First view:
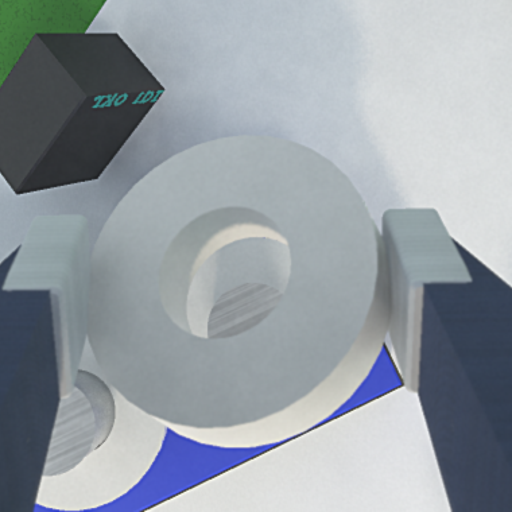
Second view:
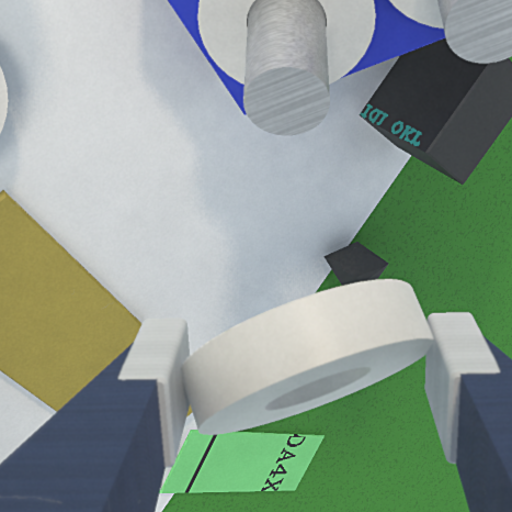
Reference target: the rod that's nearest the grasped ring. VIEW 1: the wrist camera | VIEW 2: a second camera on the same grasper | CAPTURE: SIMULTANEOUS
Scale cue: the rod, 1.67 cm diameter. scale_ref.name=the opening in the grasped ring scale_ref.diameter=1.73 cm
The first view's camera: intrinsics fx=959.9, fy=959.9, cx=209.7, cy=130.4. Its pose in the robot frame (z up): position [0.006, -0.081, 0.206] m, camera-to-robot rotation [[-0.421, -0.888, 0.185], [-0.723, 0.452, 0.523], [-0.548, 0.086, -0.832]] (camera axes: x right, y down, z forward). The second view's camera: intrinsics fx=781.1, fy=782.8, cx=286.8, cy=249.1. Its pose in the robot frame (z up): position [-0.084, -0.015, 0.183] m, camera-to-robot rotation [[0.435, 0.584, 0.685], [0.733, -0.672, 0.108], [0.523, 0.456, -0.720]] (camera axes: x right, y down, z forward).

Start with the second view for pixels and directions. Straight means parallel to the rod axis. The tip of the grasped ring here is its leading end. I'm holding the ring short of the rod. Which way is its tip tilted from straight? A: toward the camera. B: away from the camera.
A

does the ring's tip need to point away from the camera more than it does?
yes

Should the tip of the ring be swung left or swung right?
It should be swung right.

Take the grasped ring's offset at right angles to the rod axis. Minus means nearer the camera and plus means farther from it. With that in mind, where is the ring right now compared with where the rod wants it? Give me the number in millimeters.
+5 mm

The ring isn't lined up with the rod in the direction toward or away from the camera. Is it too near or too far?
Too far
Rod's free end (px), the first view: (253, 329)
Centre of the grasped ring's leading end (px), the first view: (247, 297)
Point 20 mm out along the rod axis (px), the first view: (255, 331)
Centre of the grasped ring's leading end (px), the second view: (297, 332)
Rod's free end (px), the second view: (286, 102)
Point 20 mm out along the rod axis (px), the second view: (286, 175)
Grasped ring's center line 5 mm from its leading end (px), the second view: (308, 362)
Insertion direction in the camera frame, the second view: [0.00, -0.76, 0.65]
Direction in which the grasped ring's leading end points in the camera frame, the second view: [-0.34, -0.88, 0.32]
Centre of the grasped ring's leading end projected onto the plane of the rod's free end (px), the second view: (294, 121)
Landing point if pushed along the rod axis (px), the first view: (244, 303)
